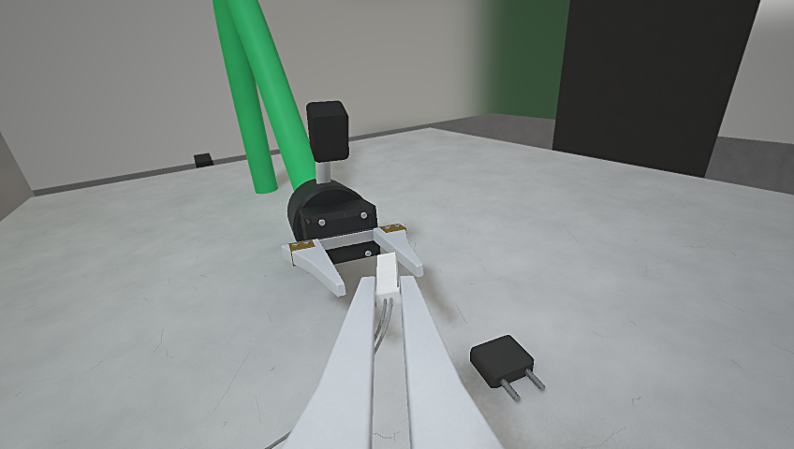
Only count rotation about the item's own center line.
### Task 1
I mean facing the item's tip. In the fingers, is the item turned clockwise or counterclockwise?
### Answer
Clockwise
